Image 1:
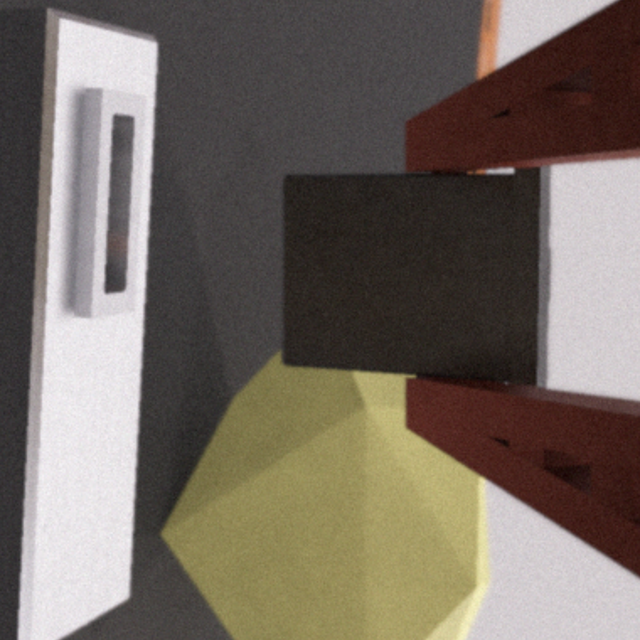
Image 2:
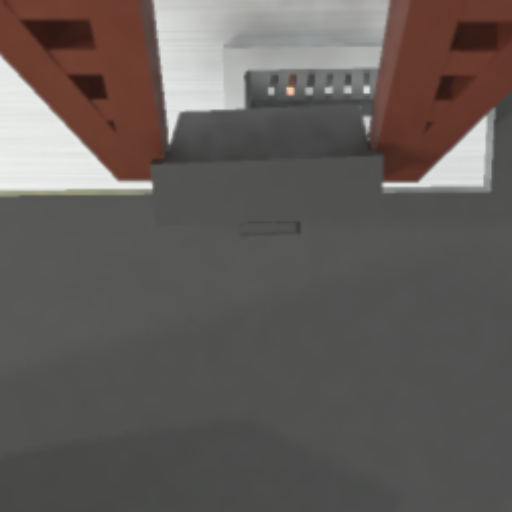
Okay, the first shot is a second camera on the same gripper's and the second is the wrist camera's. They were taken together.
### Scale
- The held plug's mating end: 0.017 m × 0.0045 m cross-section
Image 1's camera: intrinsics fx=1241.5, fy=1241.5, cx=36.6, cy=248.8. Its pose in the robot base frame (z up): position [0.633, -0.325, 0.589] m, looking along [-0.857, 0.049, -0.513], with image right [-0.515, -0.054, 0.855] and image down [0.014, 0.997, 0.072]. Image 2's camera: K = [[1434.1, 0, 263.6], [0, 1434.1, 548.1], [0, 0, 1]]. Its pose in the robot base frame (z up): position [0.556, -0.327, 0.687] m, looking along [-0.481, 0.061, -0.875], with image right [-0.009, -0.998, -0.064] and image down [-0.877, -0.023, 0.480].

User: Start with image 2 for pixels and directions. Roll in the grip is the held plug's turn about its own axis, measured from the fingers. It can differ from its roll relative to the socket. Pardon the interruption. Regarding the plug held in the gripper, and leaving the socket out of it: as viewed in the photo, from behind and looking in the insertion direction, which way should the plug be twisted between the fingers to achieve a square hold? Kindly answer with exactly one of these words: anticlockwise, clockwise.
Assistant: clockwise
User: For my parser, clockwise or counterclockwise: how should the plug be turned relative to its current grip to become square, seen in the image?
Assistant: clockwise
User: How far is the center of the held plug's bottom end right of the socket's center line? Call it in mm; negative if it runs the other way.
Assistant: -5
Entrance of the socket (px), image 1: (119, 204)
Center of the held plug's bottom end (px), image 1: (289, 269)
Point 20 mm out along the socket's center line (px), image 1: (320, 216)
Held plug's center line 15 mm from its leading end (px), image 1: (462, 274)
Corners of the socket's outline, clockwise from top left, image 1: (112, 112), (135, 115), (126, 292), (103, 295)
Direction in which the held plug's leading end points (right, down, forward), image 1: [-0.86, -0.02, 0.52]
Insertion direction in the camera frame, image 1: [-0.86, -0.07, 0.51]
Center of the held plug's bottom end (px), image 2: (270, 131)
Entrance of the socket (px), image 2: (328, 93)
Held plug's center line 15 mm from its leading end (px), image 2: (268, 171)
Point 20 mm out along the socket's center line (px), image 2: (322, 137)
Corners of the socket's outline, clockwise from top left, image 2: (244, 70), (412, 67), (411, 116), (245, 118)
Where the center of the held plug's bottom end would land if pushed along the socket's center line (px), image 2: (280, 93)
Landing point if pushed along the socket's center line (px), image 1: (117, 255)
